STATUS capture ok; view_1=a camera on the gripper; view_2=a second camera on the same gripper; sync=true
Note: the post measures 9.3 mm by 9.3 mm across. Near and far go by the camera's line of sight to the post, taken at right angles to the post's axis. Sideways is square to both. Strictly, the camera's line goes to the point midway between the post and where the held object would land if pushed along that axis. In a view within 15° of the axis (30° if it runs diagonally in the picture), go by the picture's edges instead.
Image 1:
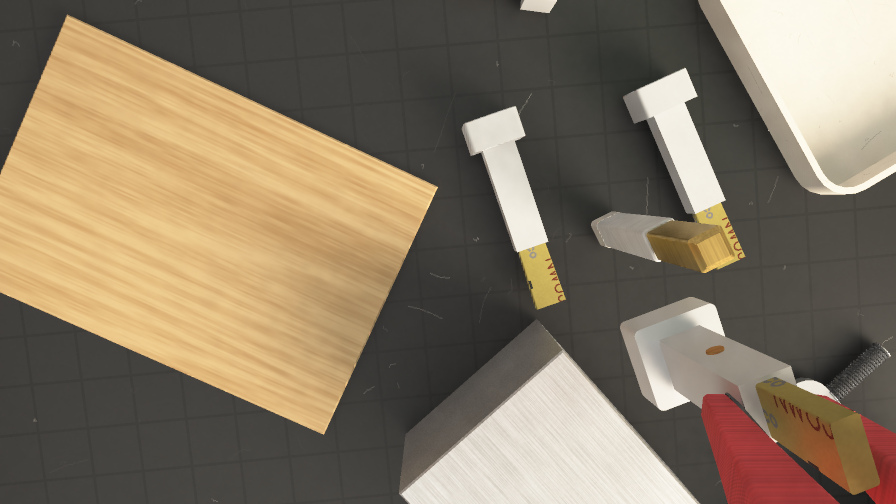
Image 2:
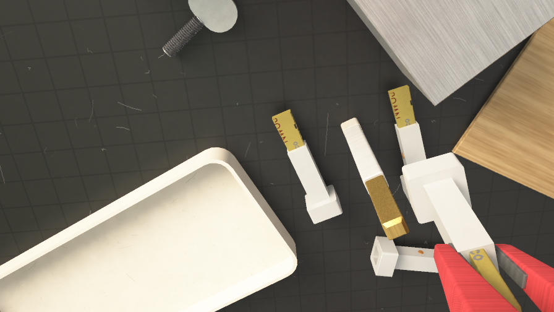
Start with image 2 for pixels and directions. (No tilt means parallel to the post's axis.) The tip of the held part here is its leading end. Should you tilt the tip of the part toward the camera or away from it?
toward
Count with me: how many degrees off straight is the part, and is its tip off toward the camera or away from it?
2 degrees, away from the camera.
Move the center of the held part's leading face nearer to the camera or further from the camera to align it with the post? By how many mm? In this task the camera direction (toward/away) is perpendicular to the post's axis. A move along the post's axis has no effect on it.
14.8 mm further
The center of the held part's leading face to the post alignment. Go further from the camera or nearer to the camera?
Further
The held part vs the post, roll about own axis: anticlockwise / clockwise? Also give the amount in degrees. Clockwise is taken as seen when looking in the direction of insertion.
7° clockwise
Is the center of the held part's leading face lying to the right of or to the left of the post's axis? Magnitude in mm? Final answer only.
21.5 mm right
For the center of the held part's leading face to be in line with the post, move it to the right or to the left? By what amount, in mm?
21.5 mm left
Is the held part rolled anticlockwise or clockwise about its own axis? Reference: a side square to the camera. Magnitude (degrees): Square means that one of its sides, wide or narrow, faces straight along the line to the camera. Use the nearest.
13° clockwise
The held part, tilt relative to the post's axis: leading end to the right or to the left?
Right
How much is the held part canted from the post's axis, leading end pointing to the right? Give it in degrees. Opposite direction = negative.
3
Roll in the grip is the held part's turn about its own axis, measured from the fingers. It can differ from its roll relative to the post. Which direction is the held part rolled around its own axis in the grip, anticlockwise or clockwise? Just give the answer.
Anticlockwise
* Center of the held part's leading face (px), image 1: (668, 347)
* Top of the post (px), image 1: (713, 249)
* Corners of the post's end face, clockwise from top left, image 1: (694, 243), (720, 230), (732, 255), (706, 269)
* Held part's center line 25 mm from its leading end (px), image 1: (712, 372)
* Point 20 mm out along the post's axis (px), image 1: (747, 256)
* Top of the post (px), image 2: (396, 230)
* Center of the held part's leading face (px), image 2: (432, 180)
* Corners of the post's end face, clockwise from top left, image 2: (385, 227), (401, 221), (407, 233), (391, 240)
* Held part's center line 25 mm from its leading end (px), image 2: (451, 215)
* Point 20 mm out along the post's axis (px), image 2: (410, 261)
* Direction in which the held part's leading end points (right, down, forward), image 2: [0.03, -0.43, 0.90]
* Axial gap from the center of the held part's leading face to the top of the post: 0.9 mm
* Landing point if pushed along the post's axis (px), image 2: (431, 179)
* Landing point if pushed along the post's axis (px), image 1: (667, 346)
